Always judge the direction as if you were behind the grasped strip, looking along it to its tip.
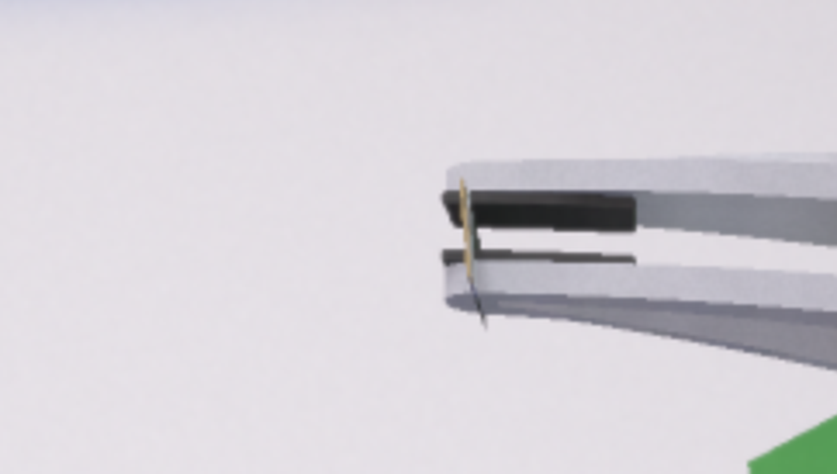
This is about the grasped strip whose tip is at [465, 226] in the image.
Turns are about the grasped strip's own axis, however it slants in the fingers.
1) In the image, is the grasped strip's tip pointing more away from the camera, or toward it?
Toward
